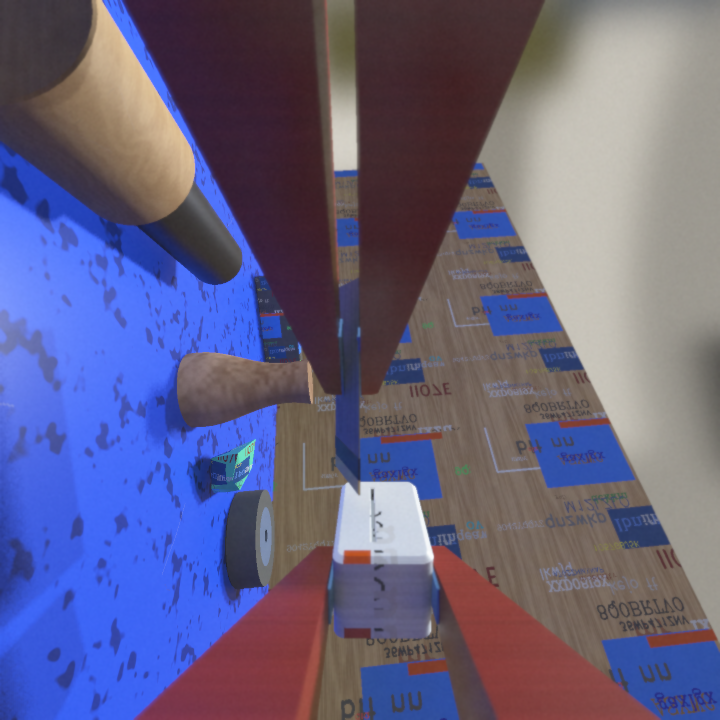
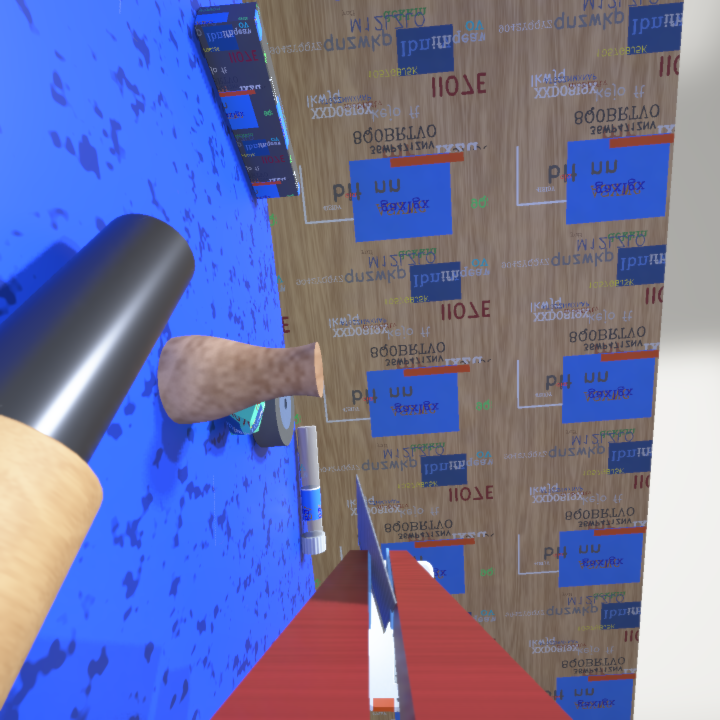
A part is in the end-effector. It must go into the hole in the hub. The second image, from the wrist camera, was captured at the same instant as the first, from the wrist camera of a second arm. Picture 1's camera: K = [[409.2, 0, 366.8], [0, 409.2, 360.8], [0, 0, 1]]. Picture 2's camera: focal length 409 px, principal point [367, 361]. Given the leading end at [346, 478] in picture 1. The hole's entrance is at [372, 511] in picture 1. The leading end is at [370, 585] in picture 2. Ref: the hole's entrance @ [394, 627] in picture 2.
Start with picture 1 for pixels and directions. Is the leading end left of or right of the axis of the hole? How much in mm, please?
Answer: Left, 7.4 mm

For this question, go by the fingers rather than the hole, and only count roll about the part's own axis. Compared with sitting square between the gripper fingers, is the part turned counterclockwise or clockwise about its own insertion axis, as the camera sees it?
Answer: Counterclockwise

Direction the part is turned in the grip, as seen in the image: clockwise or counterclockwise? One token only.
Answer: counterclockwise

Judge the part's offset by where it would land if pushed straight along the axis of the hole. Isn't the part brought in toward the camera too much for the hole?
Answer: No

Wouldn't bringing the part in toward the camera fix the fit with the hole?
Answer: Yes

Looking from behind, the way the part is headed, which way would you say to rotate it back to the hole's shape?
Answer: Clockwise.

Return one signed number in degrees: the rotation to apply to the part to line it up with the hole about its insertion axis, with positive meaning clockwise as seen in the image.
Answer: 18

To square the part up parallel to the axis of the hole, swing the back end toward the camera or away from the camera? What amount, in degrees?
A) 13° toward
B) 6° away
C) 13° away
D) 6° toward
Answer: D

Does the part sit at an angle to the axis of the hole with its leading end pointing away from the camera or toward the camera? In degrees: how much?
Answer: Toward, 6°

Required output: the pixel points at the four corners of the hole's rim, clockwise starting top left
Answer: [370, 488], [373, 488], [375, 540], [371, 540]

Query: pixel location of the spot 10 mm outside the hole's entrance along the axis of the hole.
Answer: [372, 476]

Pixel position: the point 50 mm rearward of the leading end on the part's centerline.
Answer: [346, 309]

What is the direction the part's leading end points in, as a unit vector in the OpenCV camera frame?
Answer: [0.00, 1.00, 0.06]

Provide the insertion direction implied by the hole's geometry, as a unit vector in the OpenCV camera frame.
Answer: [0.00, 0.99, 0.16]

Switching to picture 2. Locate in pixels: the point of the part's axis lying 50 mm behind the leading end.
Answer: [373, 542]

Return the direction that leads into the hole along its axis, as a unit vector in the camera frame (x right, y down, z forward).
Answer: [-0.01, 0.54, 0.84]

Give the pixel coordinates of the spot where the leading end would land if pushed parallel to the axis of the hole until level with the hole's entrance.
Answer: [370, 586]

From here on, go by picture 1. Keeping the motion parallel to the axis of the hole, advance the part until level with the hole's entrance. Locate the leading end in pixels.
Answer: [346, 491]

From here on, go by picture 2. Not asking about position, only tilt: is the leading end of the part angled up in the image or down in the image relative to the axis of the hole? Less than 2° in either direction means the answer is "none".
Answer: Down
